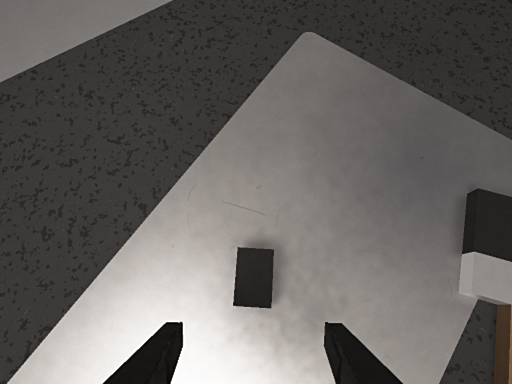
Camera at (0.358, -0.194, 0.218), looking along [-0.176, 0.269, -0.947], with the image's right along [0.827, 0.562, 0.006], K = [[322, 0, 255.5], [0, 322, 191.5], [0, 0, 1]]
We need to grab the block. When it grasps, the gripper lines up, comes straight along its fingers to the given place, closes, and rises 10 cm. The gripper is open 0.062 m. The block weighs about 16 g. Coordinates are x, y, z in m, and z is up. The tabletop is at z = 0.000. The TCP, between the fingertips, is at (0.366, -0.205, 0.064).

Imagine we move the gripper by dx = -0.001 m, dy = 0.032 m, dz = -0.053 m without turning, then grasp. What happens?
It's held firmly, and lifts cleanly.

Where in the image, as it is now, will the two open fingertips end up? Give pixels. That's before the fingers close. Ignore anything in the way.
(232, 277) and (331, 277)

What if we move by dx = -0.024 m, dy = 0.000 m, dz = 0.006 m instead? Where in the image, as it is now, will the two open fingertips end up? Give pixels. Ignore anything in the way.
(136, 300) and (278, 301)

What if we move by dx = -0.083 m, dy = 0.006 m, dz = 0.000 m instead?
(58, 218) and (184, 219)
